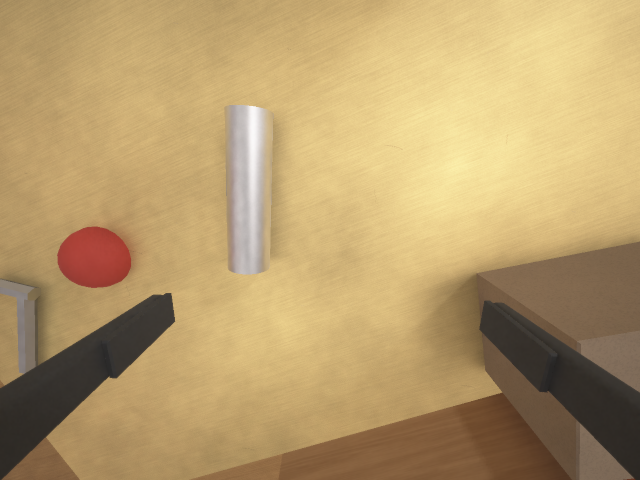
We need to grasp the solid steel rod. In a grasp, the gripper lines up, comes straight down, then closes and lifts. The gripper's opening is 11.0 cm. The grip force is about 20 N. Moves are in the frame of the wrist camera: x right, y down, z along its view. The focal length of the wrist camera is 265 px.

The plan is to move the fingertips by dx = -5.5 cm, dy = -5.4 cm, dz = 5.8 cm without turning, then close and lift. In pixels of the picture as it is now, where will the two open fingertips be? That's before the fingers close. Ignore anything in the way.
(134, 189) and (323, 192)

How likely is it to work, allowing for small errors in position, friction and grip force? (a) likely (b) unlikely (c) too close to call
a

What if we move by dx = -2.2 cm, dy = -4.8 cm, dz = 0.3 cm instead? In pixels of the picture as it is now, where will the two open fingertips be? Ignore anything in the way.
(119, 177) and (413, 181)

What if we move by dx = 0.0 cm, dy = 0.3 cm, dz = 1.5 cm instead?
(193, 305) and (458, 312)
